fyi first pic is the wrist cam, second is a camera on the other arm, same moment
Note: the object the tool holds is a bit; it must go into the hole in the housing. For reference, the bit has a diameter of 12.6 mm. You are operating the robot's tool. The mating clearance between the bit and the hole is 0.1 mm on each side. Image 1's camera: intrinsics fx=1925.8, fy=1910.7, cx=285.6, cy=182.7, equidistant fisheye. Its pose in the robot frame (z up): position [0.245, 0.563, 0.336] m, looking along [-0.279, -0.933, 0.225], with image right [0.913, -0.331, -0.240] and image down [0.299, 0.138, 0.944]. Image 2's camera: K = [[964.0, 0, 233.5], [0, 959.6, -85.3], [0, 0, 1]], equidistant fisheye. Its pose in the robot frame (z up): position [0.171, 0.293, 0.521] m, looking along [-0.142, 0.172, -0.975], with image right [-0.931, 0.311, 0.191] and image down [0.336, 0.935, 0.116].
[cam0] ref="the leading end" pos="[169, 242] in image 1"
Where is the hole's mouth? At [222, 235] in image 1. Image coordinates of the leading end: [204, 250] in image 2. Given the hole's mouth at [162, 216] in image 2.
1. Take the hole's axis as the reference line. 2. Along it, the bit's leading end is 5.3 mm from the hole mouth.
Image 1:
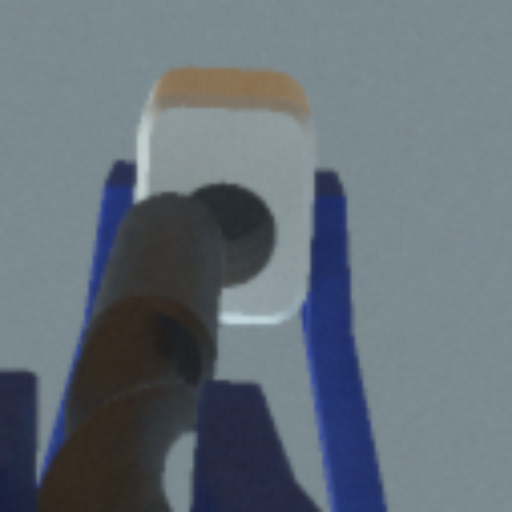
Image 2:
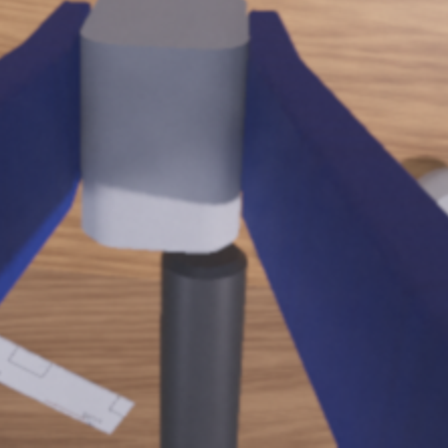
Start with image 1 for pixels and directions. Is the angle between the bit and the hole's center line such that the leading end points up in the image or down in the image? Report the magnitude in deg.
Up, 1 degree

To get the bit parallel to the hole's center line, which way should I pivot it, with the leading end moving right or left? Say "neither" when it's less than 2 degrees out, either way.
neither
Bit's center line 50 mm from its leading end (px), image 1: [147, 364]
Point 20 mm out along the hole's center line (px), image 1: [221, 272]
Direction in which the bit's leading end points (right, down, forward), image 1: [-0.02, -0.19, 0.98]
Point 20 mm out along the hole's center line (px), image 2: [160, 330]
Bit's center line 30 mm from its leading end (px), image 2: [199, 411]
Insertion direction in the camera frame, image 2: [0.05, -0.98, -0.17]
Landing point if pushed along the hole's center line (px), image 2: [205, 219]
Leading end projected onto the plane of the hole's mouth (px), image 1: [171, 233]

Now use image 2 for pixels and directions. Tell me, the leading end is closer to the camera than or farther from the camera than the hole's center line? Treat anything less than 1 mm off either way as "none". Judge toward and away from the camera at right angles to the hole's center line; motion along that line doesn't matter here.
none

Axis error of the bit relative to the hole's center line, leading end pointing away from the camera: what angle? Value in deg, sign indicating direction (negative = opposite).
1
